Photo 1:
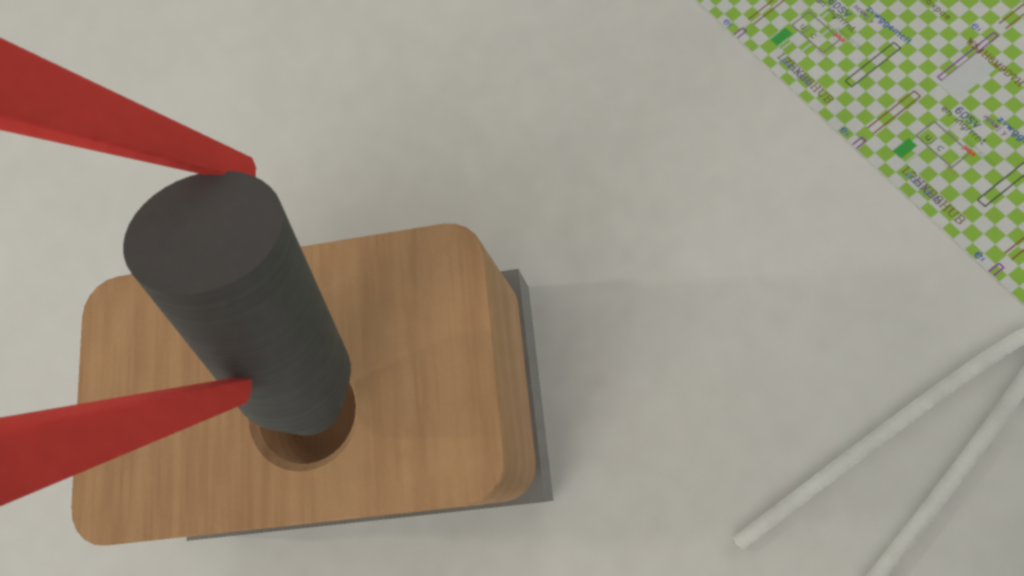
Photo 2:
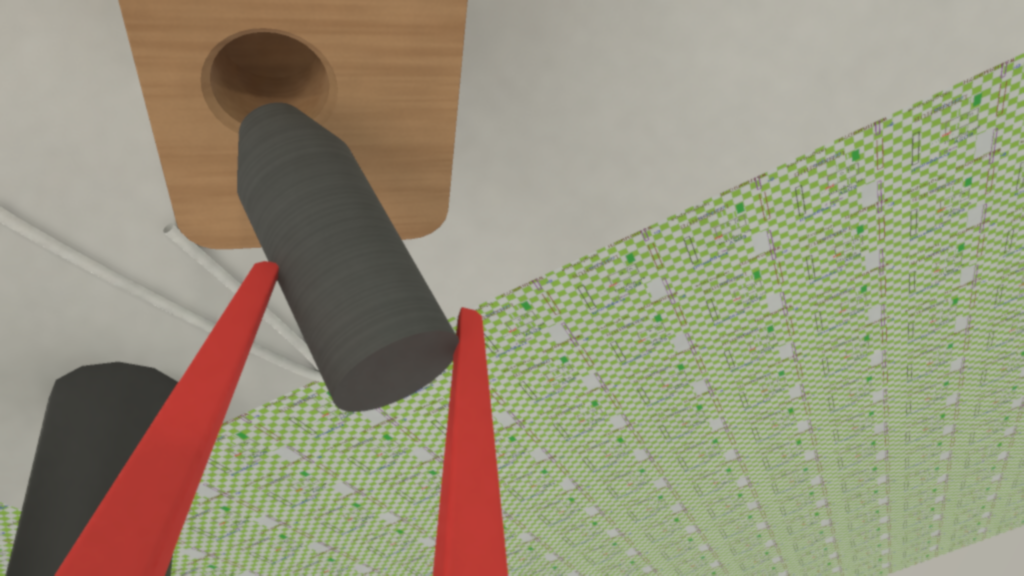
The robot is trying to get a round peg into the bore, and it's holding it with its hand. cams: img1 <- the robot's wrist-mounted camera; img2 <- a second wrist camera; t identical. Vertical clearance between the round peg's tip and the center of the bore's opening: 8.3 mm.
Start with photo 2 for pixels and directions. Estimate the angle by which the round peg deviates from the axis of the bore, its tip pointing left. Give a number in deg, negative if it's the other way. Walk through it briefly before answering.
Tip at (271, 128)
50 mm back along its center line: (351, 281)
If it were straight, that would be at (273, 271)
The difference has a component of 79.4 px right
At about 4.87 px/mm, that's 79.4 / 4.87 = 16.3 mm
Its back end leans asin(16.3 / 50) = 19° that way, so its tip points left
Answer: +19
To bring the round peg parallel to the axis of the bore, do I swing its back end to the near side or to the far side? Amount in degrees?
near side, 8°
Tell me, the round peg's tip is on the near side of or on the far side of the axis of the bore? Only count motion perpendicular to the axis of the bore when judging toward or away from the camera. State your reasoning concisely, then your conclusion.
Photo 2: tip at (271, 128), bore at (271, 89)
Photo 1: tip at (311, 406), bore at (303, 410)
Let g be the gap along the axis, d the offset away from photo 2's camera, and s the offset to the right in photo 2
s ≈ 0.1 mm
In photo 2 it looks 9.5 mm out along the axis: 0.53 g + 0.85 d = 9.5
In photo 1 it looks -1.5 mm out along the axis: 0.43 g - 0.88 d + 0.21 s = -1.5
Solving: g = 8.5 mm, d = 5.9 mm
Answer: far side
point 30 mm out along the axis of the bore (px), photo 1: (248, 398)
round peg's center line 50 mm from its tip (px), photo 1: (248, 302)
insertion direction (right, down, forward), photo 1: [0.17, 0.25, 0.95]
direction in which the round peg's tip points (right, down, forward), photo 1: [0.03, 0.56, 0.83]
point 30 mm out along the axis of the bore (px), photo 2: (271, 162)
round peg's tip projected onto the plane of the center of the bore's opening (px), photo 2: (271, 109)
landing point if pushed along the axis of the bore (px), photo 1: (324, 409)
